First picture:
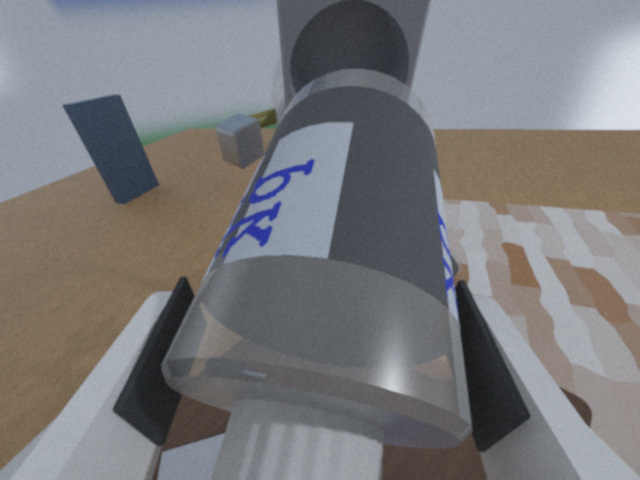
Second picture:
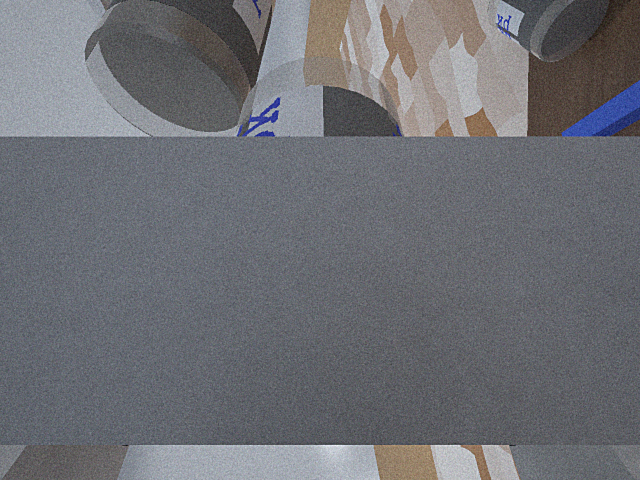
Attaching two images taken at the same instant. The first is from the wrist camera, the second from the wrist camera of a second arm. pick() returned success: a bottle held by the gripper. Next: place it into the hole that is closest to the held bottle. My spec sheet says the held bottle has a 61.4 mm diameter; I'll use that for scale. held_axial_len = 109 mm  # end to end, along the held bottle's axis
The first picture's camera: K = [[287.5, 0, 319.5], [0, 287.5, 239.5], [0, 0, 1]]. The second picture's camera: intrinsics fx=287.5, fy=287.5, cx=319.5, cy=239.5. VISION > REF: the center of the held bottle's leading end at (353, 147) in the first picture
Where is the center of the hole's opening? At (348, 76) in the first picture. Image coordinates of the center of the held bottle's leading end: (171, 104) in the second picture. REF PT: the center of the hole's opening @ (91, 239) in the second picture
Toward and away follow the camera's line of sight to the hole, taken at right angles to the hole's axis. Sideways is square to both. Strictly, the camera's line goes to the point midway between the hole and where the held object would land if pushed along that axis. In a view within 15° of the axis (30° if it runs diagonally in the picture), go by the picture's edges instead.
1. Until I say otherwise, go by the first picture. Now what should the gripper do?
Swing the bottle's back end 12 degrees right, pivoting on its leading end. Move the bottle 5 mm right and 4 mm closer to the camera. Then push it straight in.
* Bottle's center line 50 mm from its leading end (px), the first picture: (337, 242)
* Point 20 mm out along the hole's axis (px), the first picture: (352, 89)
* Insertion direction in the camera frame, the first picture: [-0.03, -0.73, 0.68]
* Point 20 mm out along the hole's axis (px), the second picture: (118, 191)
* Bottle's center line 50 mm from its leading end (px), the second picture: (201, 30)
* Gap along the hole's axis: 67 mm
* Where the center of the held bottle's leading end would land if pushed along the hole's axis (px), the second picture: (103, 232)
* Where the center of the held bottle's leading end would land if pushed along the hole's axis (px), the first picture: (341, 87)
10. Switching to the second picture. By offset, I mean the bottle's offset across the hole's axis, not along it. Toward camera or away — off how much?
7 mm toward the camera.
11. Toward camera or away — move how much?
7 mm away from the camera.
